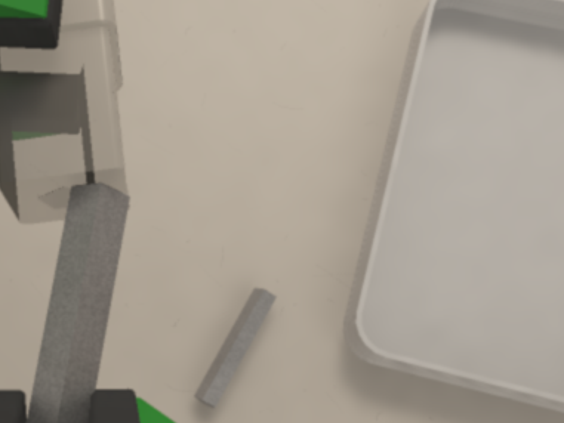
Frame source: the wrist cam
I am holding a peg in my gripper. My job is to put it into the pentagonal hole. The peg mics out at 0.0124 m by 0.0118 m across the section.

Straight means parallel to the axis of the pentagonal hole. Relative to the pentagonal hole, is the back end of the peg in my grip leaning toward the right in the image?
No
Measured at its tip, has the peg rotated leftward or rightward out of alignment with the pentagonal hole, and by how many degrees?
Rightward, 16°
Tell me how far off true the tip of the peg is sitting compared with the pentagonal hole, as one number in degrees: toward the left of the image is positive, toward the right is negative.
-16°
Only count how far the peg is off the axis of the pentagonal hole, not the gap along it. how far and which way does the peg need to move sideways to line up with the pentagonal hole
7.1 mm left
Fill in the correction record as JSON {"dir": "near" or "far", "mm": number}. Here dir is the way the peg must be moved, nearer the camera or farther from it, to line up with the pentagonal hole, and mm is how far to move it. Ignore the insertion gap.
{"dir": "far", "mm": 5.4}
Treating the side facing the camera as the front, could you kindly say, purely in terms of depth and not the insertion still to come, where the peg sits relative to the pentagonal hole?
In front of it
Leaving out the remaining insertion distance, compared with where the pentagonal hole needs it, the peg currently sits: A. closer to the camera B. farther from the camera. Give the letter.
A
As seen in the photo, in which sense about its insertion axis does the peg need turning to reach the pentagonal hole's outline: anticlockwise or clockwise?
anticlockwise
